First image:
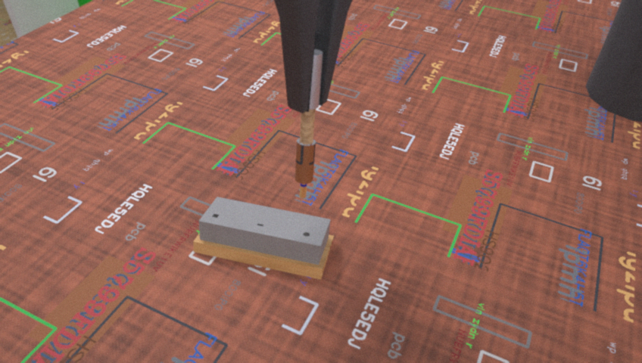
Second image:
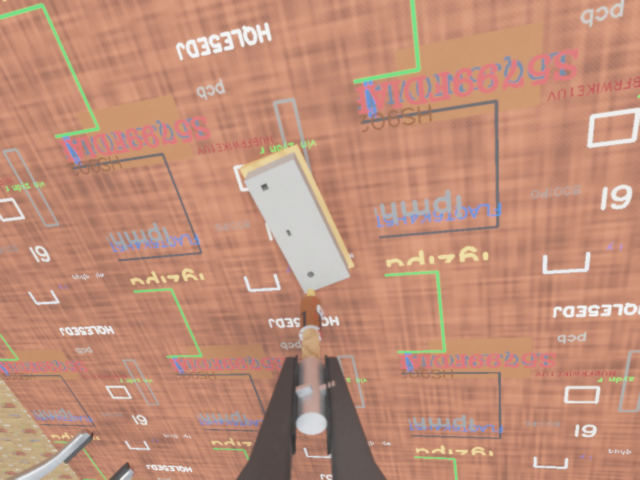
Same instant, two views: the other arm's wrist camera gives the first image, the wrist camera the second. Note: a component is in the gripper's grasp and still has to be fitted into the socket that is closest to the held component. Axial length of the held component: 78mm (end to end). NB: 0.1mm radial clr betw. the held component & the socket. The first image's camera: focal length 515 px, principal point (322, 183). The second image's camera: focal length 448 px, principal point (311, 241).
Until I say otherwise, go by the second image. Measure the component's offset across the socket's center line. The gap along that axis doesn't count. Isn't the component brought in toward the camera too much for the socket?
Yes
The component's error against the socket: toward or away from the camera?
Toward
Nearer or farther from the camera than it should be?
nearer
